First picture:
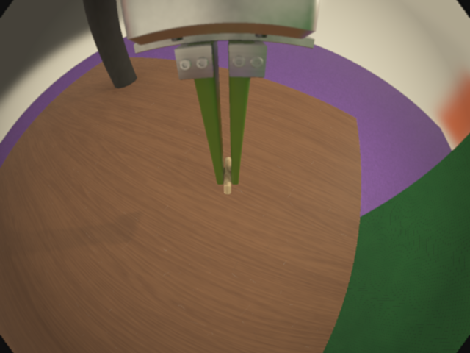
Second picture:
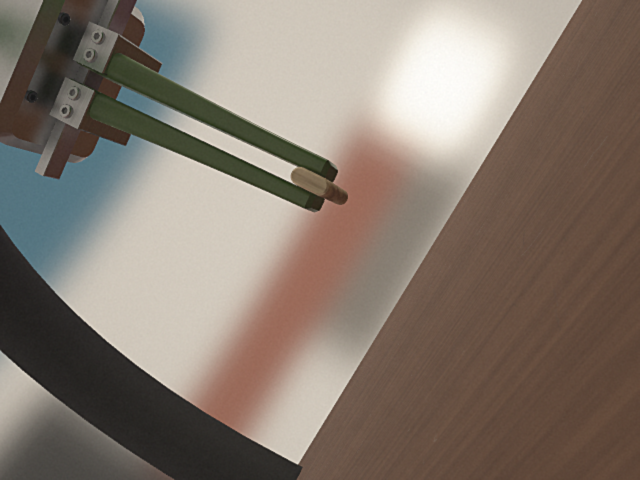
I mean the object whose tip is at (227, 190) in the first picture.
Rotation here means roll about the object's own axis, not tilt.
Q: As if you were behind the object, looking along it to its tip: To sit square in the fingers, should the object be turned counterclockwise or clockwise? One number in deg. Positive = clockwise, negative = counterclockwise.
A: 1.0

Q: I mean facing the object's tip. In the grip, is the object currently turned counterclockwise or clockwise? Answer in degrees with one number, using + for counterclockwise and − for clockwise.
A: -1.0
